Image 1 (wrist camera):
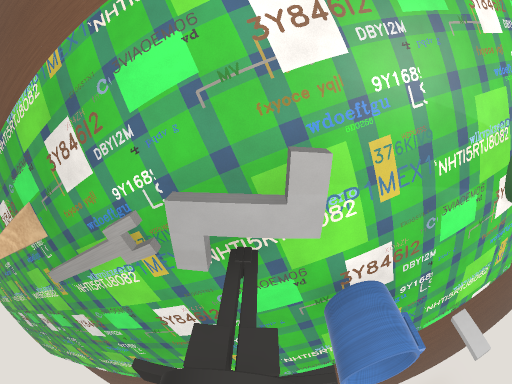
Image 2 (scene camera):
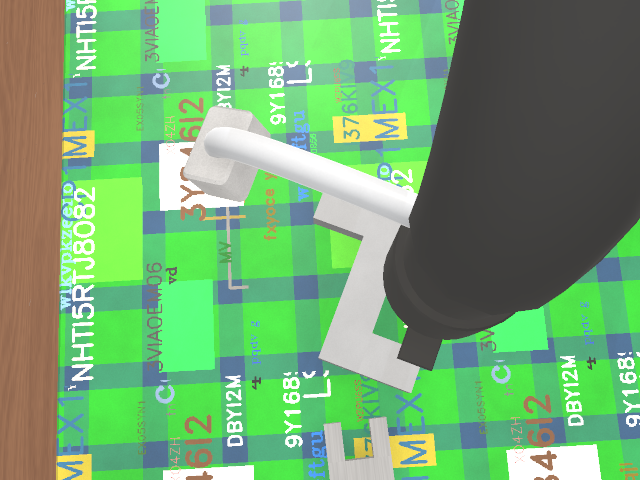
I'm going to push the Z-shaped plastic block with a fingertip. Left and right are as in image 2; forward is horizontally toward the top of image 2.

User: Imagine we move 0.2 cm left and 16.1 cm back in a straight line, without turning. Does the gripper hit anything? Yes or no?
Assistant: Yes
